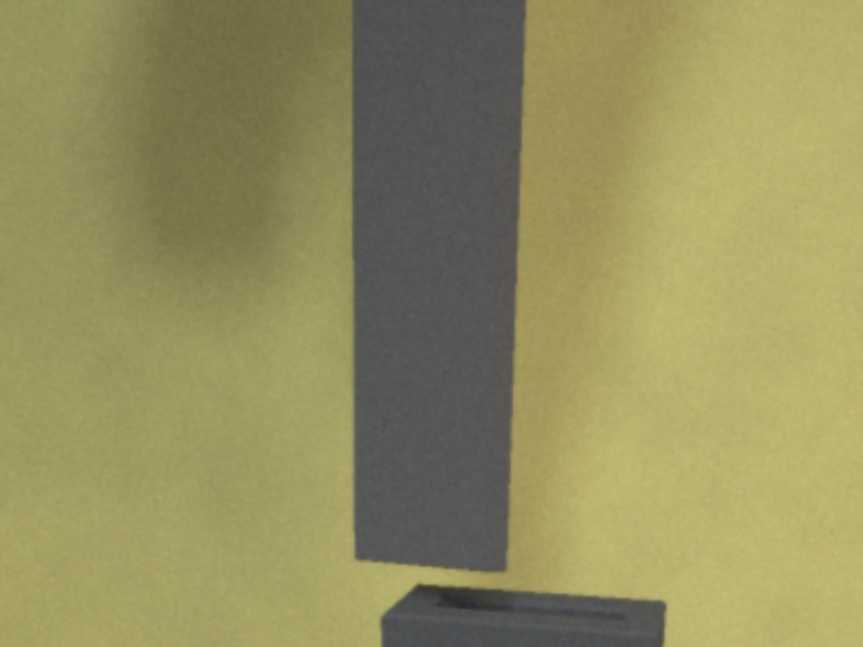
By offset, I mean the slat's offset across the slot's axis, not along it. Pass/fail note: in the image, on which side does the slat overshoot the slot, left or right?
Left

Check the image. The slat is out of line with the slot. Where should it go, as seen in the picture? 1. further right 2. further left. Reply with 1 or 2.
1

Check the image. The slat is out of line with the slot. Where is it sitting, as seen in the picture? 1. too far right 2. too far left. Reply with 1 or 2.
2

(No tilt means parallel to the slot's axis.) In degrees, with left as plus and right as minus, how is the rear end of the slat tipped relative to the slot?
-3°

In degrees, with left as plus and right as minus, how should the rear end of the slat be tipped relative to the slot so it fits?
+3°

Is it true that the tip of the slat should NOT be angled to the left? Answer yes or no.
yes

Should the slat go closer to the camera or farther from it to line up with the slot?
Closer

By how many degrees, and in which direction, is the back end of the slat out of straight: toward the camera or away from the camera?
12°, away from the camera

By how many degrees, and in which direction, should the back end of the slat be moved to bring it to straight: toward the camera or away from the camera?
12°, toward the camera

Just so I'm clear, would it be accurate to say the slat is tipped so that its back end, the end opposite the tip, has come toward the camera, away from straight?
No
